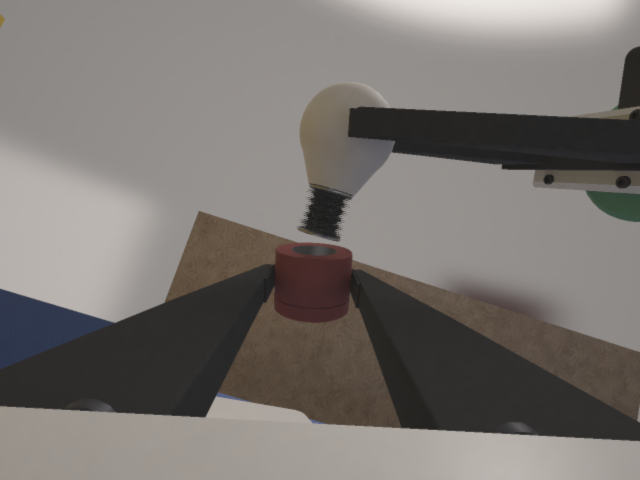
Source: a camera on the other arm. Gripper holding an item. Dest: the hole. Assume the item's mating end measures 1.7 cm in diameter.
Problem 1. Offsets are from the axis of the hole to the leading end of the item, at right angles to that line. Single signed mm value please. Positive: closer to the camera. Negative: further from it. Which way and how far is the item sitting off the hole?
10

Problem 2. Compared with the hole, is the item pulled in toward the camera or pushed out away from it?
Pulled in

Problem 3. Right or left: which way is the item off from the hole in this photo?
It's off to the right.

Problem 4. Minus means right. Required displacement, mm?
1 mm

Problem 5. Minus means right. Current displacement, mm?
-1 mm

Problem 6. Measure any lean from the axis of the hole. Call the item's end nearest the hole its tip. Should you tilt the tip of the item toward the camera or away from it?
away

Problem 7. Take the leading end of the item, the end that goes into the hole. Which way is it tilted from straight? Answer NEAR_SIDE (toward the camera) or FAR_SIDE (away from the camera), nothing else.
NEAR_SIDE

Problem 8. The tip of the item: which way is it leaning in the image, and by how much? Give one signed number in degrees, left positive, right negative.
13°

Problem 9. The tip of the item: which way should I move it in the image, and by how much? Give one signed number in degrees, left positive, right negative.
-13°
